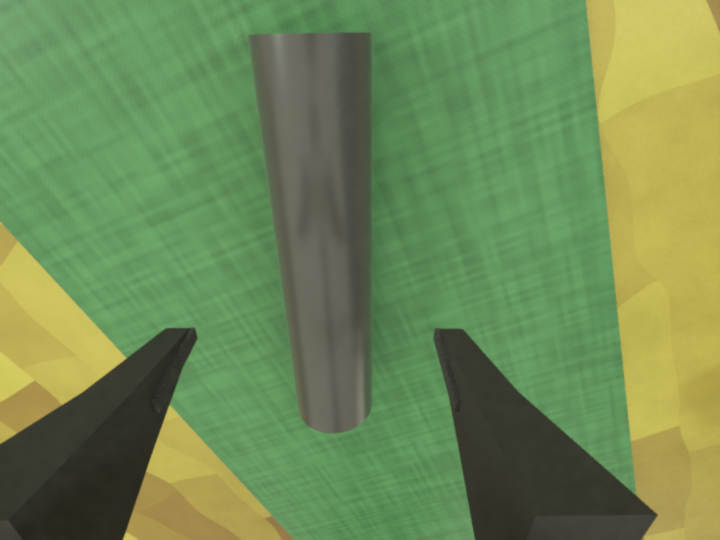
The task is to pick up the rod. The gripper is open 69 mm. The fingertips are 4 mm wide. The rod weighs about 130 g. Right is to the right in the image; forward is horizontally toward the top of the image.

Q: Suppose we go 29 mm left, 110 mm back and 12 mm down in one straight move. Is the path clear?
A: Yes
